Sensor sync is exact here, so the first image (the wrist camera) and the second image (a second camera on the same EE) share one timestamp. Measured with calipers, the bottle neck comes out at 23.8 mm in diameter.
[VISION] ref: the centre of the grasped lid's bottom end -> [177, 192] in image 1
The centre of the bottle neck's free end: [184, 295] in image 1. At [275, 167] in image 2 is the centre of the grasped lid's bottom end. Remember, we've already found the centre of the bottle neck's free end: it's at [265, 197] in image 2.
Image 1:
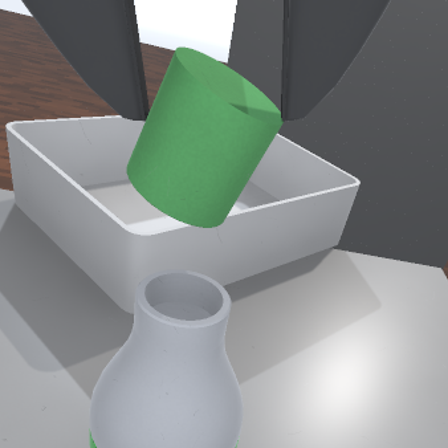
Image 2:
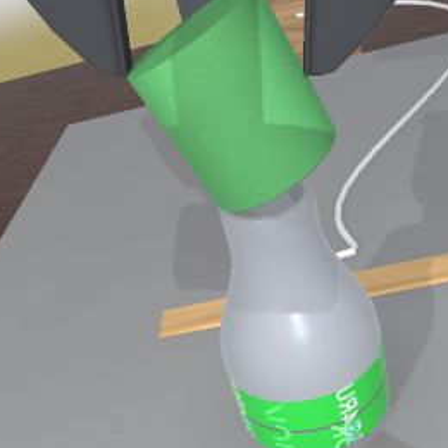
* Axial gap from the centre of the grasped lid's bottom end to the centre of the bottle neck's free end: 16.0 mm
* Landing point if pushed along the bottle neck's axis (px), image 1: [171, 246]
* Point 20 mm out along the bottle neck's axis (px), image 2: [245, 115]
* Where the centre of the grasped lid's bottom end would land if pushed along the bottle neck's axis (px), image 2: [291, 237]
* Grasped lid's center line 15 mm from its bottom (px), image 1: [203, 141]
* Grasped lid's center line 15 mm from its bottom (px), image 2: [234, 101]
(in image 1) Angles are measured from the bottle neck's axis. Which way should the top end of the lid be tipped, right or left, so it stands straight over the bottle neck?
It should be tipped left.
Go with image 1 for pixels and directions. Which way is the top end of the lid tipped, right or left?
It's tipped right.
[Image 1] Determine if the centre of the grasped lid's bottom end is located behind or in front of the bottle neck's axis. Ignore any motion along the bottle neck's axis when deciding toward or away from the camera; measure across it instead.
Behind
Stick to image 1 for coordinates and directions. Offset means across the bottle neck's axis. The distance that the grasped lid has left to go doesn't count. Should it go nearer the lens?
Yes
